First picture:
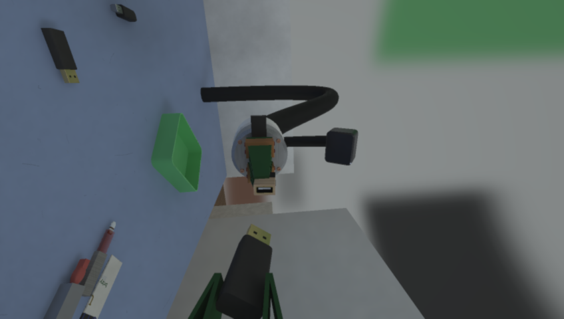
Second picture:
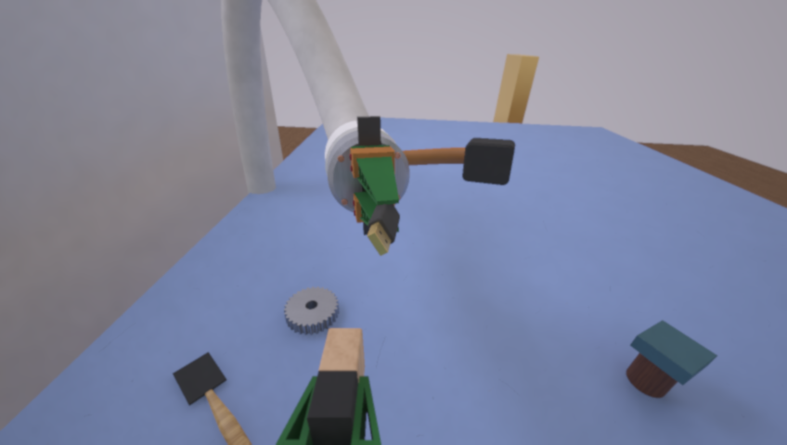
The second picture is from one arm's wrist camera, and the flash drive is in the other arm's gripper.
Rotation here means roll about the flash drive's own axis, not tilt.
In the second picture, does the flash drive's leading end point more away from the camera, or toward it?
toward
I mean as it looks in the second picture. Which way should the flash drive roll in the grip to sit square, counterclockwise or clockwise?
clockwise
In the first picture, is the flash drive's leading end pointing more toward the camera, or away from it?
away
